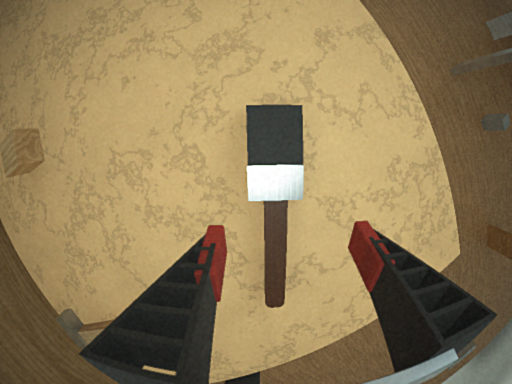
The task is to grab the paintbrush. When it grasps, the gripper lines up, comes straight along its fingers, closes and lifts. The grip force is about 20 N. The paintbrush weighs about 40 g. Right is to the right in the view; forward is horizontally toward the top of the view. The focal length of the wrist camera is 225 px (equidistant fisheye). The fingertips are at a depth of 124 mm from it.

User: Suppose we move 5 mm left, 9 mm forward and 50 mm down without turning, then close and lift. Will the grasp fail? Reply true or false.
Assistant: false

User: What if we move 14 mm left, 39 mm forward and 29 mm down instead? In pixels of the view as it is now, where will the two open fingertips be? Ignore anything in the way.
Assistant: (208, 165) and (319, 164)

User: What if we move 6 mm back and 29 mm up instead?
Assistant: (218, 276) and (370, 267)
